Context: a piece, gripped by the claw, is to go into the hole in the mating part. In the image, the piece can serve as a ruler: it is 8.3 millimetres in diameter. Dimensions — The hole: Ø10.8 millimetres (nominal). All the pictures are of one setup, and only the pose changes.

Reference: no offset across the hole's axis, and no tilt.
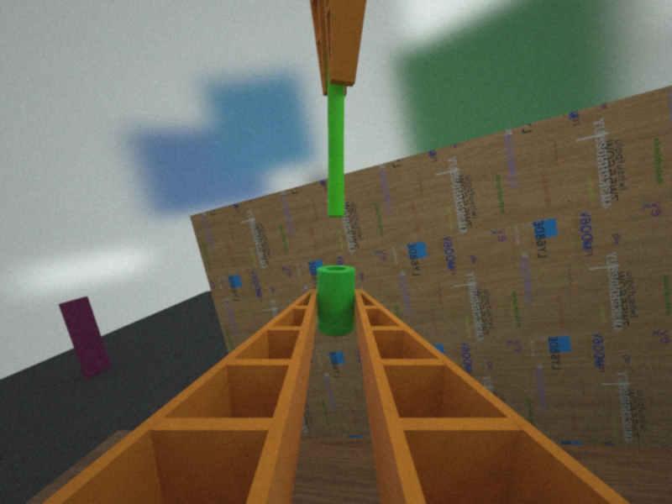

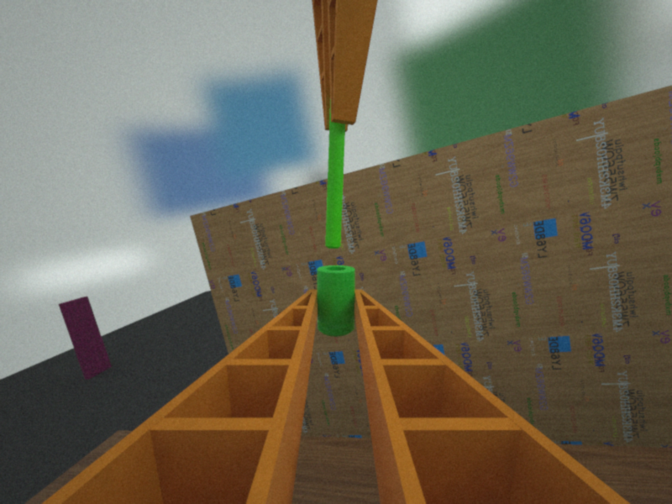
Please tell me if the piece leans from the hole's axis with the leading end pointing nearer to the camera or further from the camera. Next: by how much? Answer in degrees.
0 degrees
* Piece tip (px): (332, 248)
